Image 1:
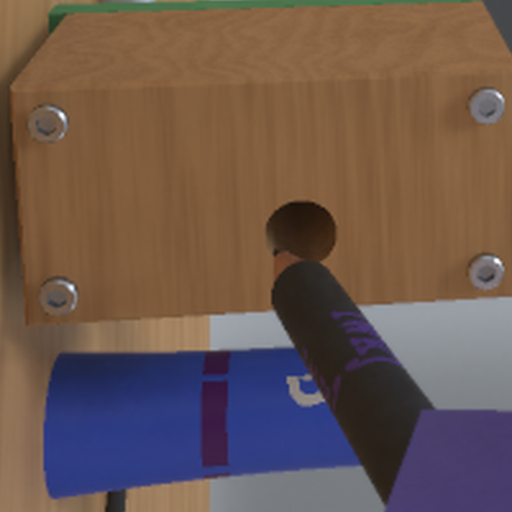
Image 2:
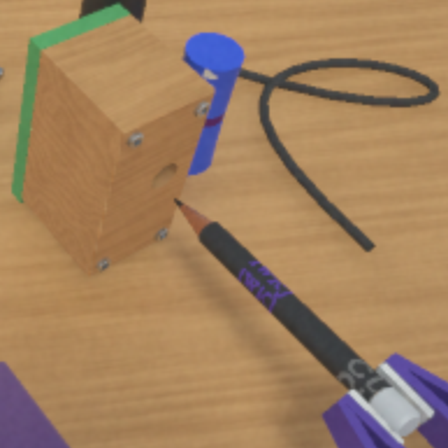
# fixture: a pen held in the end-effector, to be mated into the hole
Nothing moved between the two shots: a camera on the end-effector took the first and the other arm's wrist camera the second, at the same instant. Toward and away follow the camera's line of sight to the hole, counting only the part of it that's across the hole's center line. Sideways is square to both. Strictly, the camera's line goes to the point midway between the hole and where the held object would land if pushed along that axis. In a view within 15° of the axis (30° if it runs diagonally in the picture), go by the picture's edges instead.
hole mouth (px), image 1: (300, 234)
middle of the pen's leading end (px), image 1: (276, 251)
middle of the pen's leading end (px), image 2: (174, 199)
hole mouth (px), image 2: (164, 176)
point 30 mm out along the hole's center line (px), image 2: (223, 235)
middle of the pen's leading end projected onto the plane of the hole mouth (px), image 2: (159, 183)
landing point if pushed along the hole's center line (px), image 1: (277, 228)

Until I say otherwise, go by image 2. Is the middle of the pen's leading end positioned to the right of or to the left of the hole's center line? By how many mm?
left, 3.1 mm

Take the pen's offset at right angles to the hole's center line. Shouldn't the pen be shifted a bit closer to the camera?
Yes

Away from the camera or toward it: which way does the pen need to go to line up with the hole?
toward

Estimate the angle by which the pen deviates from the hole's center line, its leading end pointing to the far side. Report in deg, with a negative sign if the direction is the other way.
15

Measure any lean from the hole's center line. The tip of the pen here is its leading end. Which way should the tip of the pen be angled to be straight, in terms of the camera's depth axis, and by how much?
Toward the camera, 15°

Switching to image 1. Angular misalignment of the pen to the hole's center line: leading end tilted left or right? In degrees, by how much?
left, 12°

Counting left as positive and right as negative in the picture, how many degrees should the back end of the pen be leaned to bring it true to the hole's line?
12°
